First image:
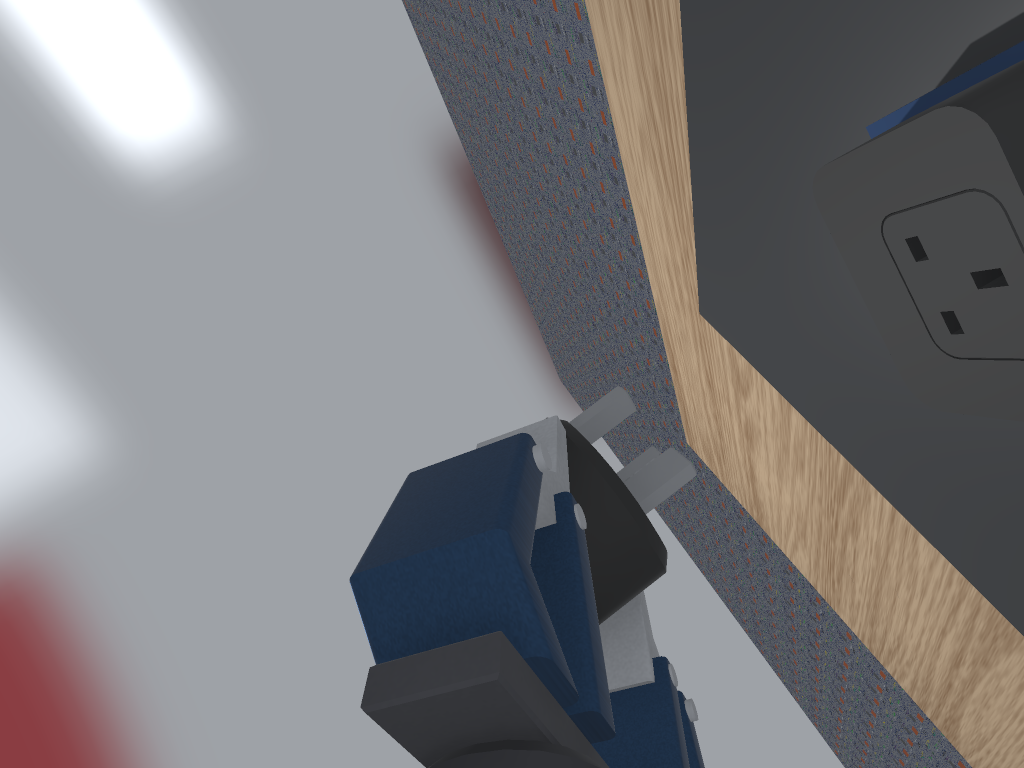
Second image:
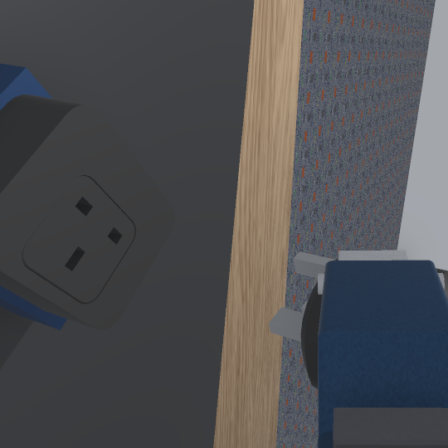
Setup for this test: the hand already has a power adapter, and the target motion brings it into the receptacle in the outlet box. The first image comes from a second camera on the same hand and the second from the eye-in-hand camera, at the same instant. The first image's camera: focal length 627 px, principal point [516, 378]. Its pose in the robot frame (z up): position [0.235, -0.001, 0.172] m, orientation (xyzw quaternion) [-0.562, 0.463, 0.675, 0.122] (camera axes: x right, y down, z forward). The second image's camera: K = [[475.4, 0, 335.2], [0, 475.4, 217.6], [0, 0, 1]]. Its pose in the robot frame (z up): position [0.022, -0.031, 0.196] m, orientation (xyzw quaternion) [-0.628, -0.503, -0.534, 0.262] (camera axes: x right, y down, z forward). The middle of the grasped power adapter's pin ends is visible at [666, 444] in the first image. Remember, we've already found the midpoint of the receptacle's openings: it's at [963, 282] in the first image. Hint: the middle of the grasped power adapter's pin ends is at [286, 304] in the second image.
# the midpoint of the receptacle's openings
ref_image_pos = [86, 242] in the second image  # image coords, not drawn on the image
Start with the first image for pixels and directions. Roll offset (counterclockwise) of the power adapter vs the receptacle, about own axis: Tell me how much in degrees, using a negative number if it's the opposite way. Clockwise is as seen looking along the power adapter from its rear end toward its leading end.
-24
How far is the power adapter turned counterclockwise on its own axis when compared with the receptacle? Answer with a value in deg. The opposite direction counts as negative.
-24
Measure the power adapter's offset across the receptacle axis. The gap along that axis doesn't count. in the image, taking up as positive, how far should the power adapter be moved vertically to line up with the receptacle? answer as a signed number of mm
-2 mm
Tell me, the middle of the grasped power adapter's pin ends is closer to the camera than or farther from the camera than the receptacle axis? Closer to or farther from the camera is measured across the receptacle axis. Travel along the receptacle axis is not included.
closer
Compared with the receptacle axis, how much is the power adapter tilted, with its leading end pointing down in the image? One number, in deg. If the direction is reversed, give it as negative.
-7
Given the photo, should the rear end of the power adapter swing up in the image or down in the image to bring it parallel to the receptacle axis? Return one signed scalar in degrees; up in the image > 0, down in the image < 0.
7
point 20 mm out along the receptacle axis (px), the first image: [896, 321]
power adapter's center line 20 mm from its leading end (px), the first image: [600, 495]
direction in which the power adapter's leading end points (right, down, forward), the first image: [0.80, -0.59, 0.08]
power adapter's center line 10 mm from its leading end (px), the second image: [312, 311]
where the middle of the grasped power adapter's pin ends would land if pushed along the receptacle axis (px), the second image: [88, 247]
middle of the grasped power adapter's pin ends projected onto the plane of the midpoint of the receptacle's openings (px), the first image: [962, 273]
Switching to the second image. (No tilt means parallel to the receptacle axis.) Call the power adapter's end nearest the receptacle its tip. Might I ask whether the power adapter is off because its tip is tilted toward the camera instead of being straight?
No
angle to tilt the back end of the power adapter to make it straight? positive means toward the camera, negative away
-7°
